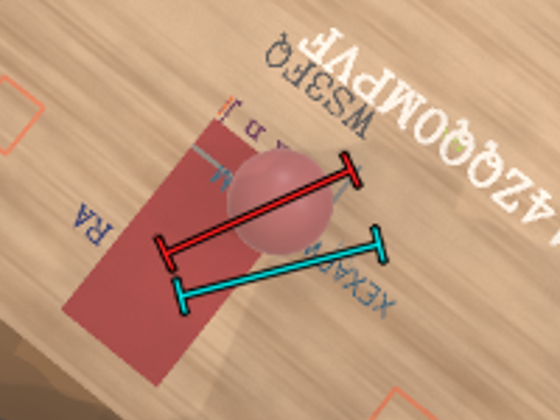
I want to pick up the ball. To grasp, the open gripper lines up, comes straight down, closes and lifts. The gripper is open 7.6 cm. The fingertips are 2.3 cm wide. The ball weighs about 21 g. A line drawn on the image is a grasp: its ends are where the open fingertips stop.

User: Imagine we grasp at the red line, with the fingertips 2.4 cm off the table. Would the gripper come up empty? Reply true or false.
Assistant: false
